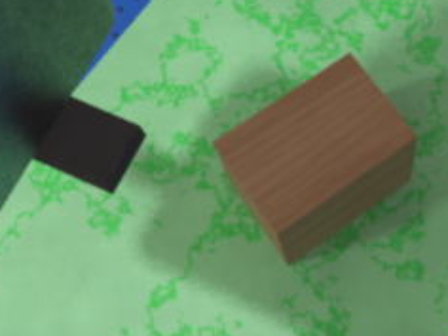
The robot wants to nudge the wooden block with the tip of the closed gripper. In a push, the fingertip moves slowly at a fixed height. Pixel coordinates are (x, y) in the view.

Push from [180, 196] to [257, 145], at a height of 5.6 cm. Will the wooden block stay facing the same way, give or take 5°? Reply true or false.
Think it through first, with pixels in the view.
In the view, it goes mostly right.
The center of mass is at [318, 162]. Projected to the push's height, it's at [315, 143].
The push's line passes above the center of mass.
Pushing right, above the center of mass, turns it clockwise.
Answer: false
